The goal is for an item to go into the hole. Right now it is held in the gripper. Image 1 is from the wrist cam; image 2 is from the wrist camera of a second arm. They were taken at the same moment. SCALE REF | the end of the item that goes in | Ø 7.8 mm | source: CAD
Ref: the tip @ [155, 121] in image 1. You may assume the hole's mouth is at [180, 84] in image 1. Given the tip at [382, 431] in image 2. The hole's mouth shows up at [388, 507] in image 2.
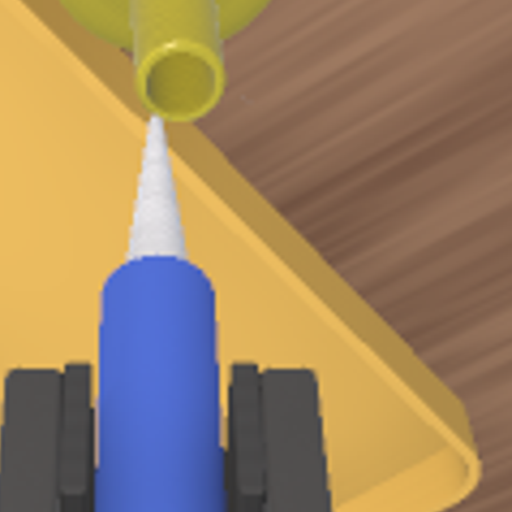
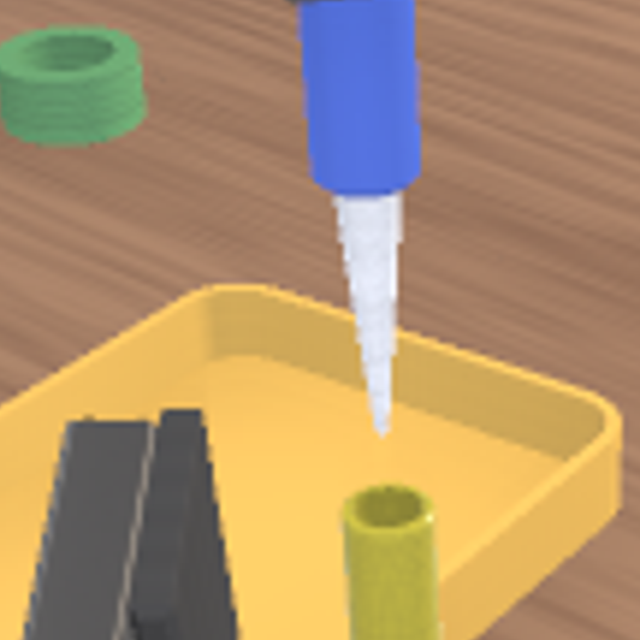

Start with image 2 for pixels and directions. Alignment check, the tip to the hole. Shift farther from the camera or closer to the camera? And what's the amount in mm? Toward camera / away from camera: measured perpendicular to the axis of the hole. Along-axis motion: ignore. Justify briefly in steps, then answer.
Image 2: tip at [382, 431], hole at [388, 507]
Image 1: tip at [155, 121], hole at [180, 84]
Let g be the gap along the axis, d the offset away from image 2's camera, and s the offset to the right in image 2
s ≈ -0.2 mm
In image 2 it looks 9.1 mm out along the axis: 0.84 g + 0.55 d = 9.1
In image 1 it looks -3.4 mm across the axis (right is positive): -0.96 d + 0.29 s = -3.4
Solving: g = 8.6 mm, d = 3.5 mm
Answer: 3.5 mm closer
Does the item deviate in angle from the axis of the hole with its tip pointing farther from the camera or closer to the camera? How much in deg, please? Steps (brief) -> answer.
If it were straight, the item would be seen about 59° from end-on
It's seen about 61° from end-on
Its back end leans 61 - 59 = 2° farther from the camera, so its tip points closer to the camera
Answer: 2 deg closer
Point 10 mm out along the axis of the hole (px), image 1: [185, 131]
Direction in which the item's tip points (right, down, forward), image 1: [0.00, -0.76, 0.65]
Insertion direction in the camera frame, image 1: [-0.03, -0.76, 0.64]
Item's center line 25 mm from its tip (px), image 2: [370, 237]
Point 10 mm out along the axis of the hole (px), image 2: [384, 436]
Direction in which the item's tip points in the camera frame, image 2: [0.01, 0.82, 0.58]
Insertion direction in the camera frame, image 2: [0.00, 0.80, 0.61]
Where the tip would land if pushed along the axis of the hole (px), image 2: [385, 491]
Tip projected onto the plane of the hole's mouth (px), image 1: [153, 81]
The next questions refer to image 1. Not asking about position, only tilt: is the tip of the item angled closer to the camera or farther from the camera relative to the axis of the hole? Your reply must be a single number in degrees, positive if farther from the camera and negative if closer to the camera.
0
